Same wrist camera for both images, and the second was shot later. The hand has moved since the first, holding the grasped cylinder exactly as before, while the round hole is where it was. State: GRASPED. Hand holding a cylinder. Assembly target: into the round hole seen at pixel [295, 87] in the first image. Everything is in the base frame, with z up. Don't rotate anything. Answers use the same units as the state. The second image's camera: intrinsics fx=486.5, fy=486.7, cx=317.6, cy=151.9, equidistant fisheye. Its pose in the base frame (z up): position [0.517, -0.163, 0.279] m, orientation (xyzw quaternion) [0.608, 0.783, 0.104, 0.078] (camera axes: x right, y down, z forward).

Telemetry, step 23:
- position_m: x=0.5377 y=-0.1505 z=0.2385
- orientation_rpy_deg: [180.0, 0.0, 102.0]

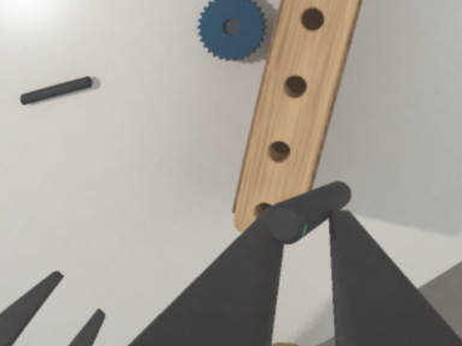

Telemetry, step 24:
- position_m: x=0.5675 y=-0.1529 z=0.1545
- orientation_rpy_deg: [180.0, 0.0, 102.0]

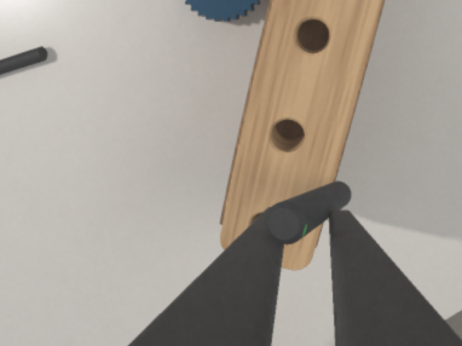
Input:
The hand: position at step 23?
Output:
x=0.5377 y=-0.1505 z=0.2385
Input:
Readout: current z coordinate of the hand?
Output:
0.1545 m
